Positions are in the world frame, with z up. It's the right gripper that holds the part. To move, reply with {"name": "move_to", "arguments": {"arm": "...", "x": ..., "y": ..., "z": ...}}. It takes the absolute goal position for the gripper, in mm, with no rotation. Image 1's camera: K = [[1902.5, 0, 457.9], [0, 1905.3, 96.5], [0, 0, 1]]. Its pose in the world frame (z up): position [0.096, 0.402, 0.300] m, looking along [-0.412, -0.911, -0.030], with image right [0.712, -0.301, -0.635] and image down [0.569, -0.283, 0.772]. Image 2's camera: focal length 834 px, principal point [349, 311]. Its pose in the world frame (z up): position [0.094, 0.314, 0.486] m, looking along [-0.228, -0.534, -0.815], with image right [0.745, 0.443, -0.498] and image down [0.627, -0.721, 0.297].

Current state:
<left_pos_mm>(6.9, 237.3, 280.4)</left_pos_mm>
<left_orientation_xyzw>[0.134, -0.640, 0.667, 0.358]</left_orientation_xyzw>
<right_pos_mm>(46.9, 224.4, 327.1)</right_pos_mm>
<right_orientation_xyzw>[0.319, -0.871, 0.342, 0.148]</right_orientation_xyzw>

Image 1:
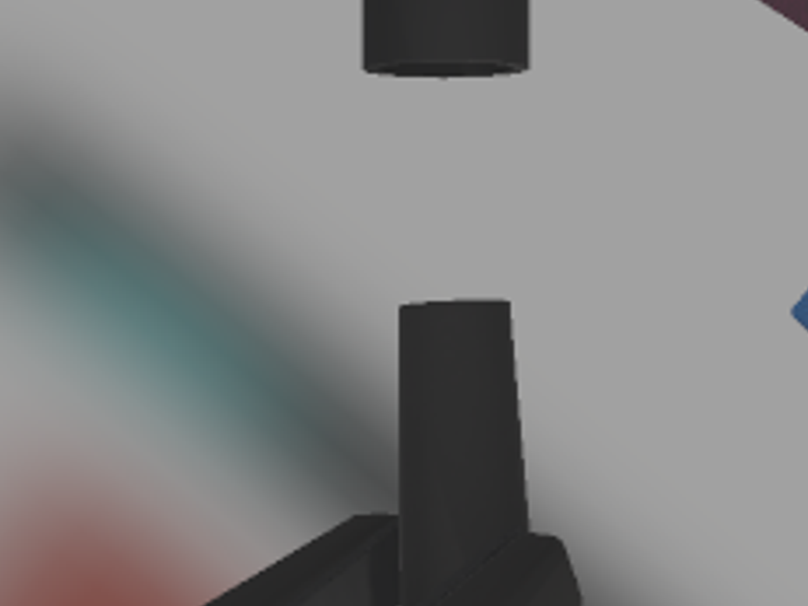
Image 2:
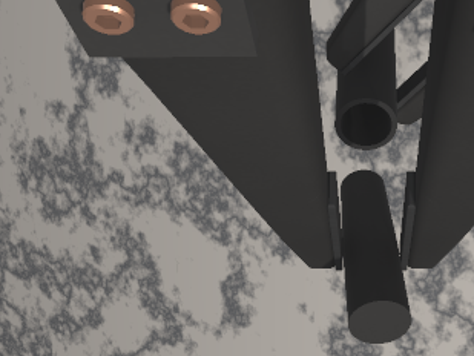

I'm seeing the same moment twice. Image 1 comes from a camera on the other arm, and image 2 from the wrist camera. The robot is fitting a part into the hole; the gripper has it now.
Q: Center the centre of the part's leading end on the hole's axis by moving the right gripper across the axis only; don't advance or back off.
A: {"name": "move_to", "arguments": {"arm": "right", "x": 47.0, "y": 226.3, "z": 327.5}}
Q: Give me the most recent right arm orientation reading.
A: [0.319, -0.871, 0.342, 0.148]
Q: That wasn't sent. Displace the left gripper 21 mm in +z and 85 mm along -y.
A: {"name": "move_to", "arguments": {"arm": "left", "x": 6.9, "y": 152.3, "z": 301.4}}
